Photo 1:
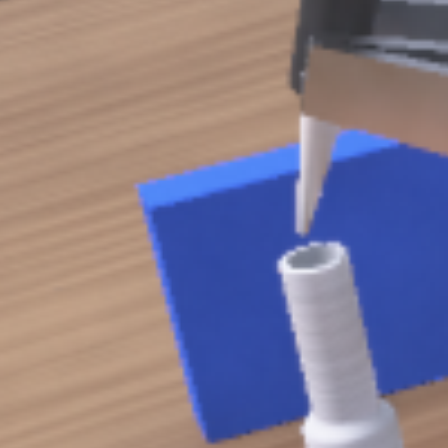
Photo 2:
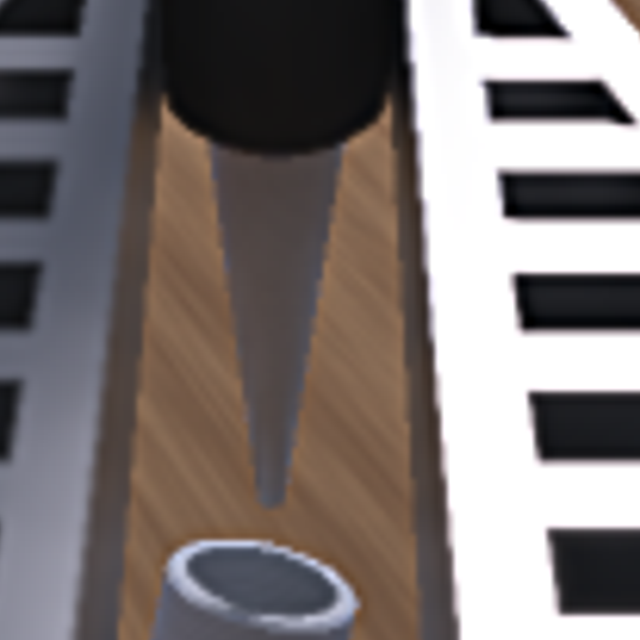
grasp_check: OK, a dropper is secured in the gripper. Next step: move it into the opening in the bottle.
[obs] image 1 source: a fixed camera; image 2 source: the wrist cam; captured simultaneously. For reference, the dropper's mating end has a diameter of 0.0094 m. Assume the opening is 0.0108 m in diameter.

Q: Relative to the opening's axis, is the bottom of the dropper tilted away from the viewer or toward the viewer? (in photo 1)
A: away
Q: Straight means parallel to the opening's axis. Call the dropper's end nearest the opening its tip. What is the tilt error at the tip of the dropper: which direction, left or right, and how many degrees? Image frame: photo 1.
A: Left, 17.9°
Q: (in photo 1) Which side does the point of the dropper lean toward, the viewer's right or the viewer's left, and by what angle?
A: The viewer's left, 17.9°
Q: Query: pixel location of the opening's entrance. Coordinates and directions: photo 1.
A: (313, 257)
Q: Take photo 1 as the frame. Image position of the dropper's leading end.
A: (302, 232)
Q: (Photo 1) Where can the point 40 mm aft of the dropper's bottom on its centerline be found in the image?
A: (331, 54)
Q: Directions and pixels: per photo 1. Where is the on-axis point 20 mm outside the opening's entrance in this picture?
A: (292, 162)
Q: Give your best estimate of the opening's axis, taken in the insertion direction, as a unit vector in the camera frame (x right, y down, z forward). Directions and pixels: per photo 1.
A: [0.13, 0.86, 0.49]
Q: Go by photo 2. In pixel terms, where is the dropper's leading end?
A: (271, 498)
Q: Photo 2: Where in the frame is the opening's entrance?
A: (262, 580)
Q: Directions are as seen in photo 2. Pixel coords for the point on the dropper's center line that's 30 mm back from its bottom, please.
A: (276, 132)
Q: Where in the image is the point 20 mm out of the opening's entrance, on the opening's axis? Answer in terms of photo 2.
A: (323, 307)
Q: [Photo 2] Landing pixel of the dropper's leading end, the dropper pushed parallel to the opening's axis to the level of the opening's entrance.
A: (254, 573)
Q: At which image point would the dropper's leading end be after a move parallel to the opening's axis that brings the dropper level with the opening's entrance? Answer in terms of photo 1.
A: (308, 259)
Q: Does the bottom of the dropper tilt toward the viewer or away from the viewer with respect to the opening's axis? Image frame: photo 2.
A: away
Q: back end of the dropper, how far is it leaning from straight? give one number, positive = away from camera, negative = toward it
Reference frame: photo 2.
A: -19.8°
